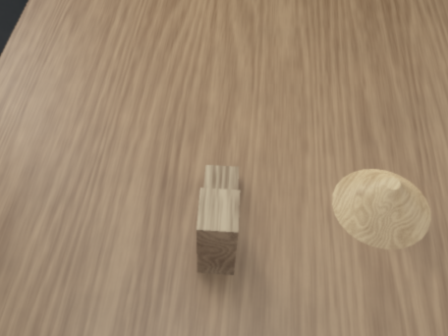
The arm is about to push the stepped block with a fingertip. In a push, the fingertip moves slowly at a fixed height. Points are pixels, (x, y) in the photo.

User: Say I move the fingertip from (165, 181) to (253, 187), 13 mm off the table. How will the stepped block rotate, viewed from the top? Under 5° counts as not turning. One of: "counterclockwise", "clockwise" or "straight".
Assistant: clockwise
